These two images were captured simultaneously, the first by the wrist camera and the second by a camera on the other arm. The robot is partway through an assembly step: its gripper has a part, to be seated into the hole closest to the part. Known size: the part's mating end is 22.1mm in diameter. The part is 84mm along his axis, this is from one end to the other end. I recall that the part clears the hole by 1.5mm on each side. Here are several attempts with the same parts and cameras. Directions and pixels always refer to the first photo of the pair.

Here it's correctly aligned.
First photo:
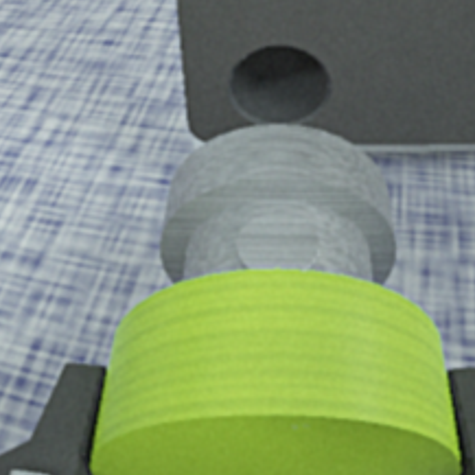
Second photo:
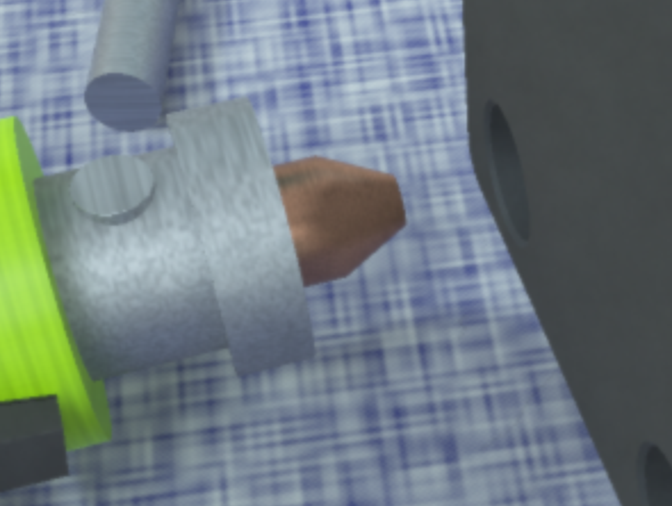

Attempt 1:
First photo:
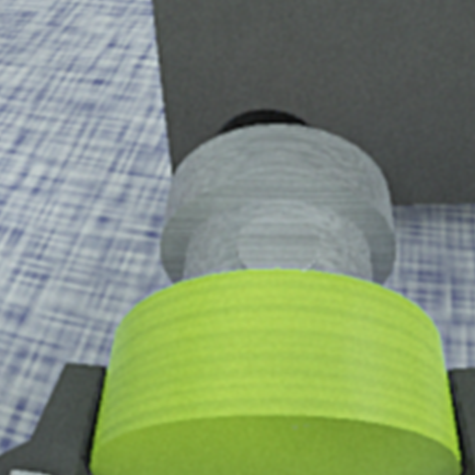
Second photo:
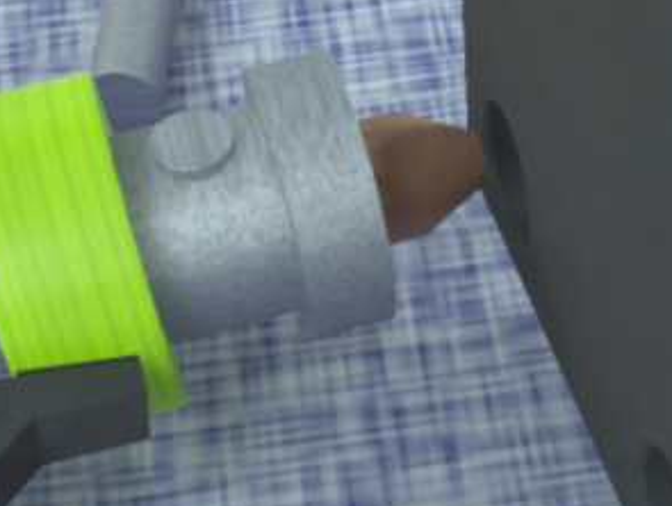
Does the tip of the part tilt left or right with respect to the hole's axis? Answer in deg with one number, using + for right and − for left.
-0.3
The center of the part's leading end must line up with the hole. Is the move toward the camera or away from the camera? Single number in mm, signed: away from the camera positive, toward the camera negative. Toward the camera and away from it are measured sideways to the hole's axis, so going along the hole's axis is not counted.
8.8

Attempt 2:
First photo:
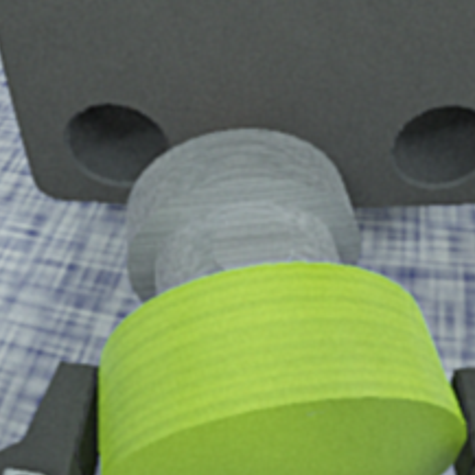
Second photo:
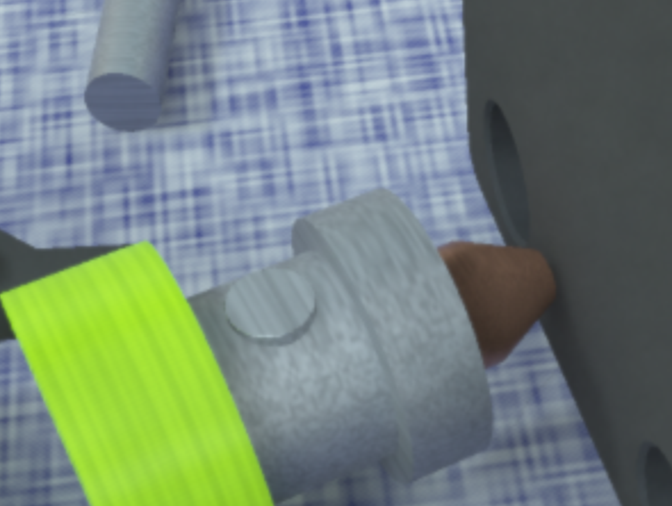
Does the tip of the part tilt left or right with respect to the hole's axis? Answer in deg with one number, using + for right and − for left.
-9.7
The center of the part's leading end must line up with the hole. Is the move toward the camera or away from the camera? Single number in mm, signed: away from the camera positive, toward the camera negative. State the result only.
8.3

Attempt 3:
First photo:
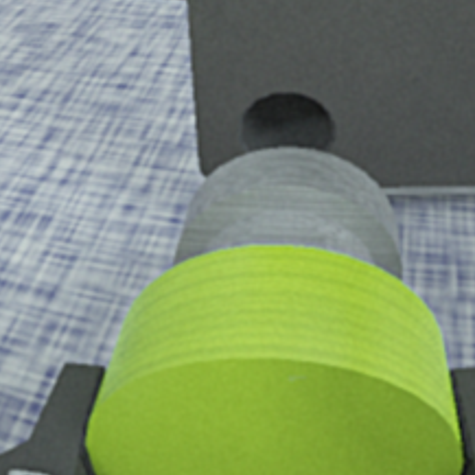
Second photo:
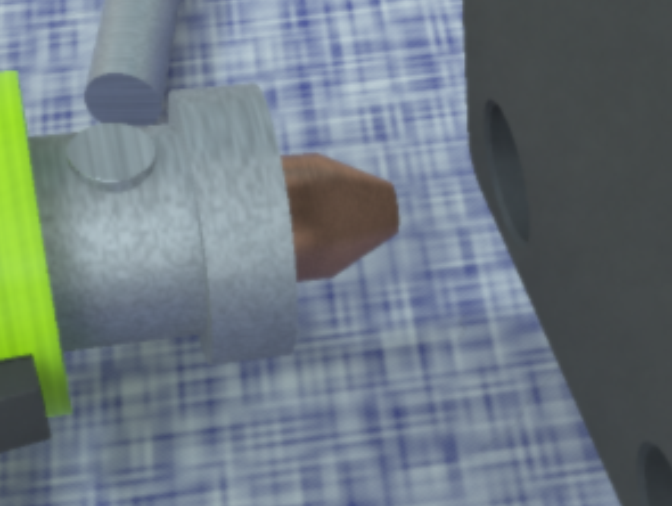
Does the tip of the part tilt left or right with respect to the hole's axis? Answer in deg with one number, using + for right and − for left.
2.0
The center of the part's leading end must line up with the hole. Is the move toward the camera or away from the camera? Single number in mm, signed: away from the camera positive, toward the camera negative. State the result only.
0.5

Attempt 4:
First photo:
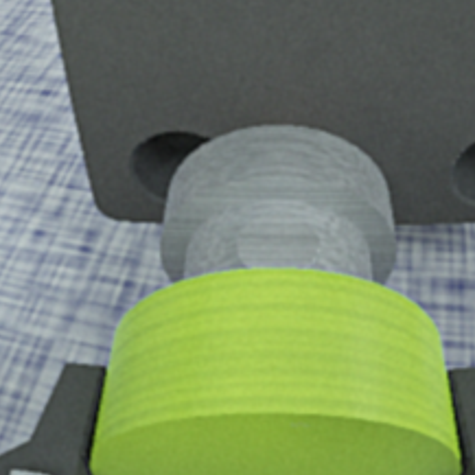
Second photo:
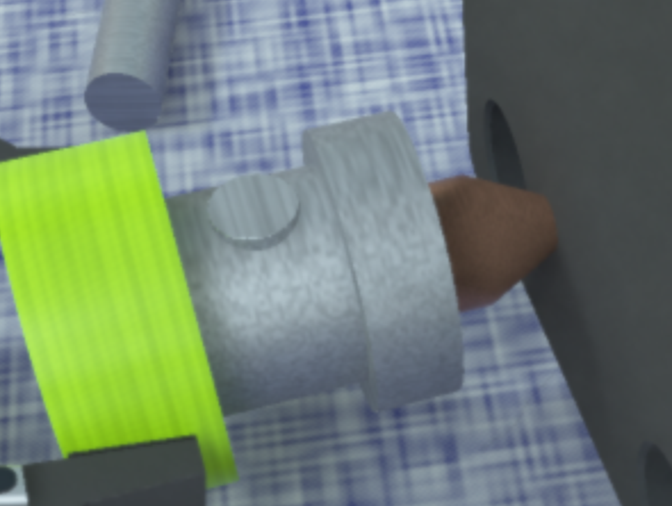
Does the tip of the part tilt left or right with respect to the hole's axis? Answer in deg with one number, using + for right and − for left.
0.1
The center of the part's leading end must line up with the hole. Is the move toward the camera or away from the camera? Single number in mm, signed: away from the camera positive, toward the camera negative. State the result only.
13.1
